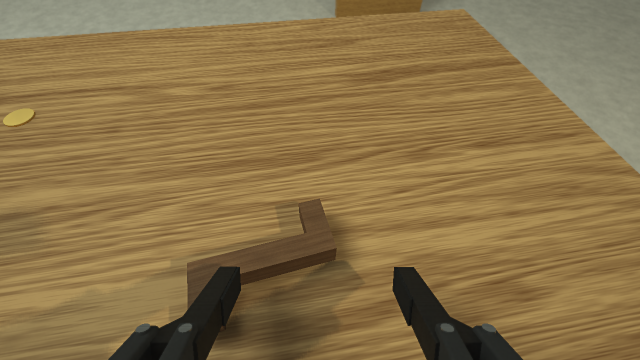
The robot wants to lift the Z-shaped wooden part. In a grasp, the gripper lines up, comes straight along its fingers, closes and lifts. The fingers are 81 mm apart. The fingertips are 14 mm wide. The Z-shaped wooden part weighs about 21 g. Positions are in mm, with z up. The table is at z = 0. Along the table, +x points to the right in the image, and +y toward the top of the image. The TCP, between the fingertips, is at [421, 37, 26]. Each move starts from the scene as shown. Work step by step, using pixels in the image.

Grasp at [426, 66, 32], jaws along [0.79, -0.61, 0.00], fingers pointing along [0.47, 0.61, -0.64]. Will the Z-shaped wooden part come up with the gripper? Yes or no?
Open fingertips: [273, 190] and [386, 266]
Their height above the table: 32 mm
Way in: clear.
Between the pads: nothing. They close 11 mm to the side of it.
Answer: No

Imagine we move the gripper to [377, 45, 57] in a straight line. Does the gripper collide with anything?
Path of the gripper's tip: [317, 278] to [220, 236]
Height above the table: 26 mm to 57 mm
Nothing is in the way.
Answer: No

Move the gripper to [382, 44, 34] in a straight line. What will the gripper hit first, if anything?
Path of the gripper's tip: [317, 278] to [241, 258]
Height above the table: 26 mm to 34 mm
Nothing is in the way.
Answer: Nothing
